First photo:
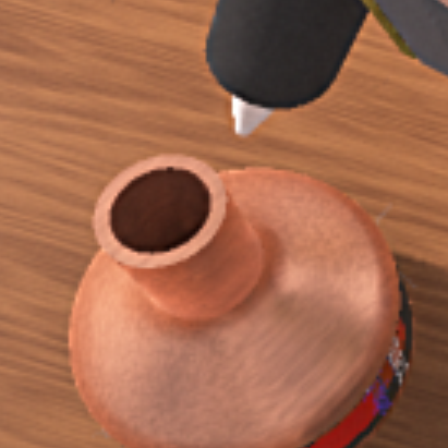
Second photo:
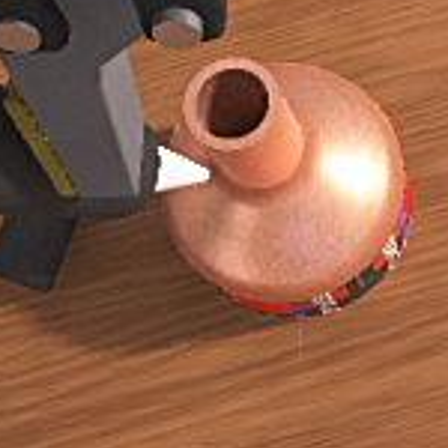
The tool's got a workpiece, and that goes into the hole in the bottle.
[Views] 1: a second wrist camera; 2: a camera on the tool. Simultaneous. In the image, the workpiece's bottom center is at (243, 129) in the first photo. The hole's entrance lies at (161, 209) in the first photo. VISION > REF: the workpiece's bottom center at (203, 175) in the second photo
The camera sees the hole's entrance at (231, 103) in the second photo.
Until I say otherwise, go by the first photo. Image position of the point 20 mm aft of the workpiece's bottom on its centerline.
(268, 68)

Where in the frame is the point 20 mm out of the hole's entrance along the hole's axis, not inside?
(114, 151)

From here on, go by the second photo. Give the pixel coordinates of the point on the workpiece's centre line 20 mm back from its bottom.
(132, 166)

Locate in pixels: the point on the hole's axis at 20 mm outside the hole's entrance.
(203, 58)

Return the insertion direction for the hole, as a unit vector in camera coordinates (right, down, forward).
[0.11, 0.24, 0.96]

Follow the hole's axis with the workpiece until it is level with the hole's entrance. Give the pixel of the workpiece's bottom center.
(210, 183)

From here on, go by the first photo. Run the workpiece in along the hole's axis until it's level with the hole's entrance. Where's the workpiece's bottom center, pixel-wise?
(251, 143)

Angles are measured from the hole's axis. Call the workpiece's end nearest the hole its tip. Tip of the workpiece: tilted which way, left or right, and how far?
22° to the left

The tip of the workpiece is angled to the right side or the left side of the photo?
It is angled to the left side.

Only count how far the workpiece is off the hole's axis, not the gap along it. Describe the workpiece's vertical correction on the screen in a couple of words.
Move it down

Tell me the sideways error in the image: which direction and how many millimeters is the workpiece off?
Right, 10.1 mm

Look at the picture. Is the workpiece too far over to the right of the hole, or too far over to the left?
right

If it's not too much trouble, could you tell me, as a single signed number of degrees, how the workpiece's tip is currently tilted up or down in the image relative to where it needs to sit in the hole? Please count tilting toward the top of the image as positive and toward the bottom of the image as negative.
-2°

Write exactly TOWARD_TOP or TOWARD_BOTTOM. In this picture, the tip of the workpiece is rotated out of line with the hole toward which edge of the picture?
TOWARD_BOTTOM
